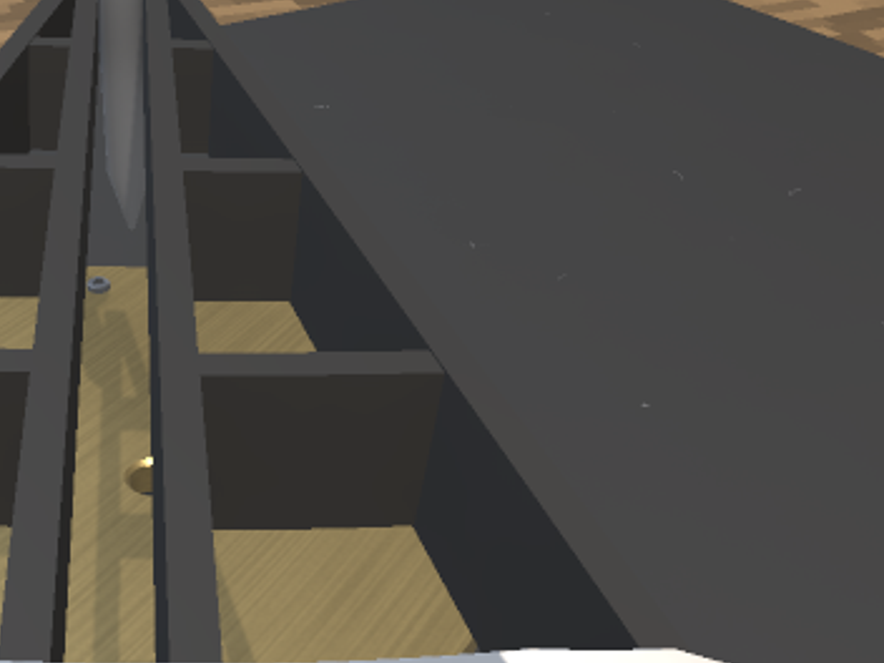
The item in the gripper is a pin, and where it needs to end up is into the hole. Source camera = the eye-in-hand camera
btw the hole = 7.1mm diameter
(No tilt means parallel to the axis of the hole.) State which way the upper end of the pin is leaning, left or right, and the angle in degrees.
Left, 2 degrees
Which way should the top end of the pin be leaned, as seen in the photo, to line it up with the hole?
Right
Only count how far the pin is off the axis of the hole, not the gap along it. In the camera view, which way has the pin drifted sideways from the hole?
To the left
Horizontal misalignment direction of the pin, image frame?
left
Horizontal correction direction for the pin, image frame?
right
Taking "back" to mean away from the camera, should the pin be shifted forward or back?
back
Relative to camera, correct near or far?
Far
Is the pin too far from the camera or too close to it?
Too close to the camera, by 3.7 mm.
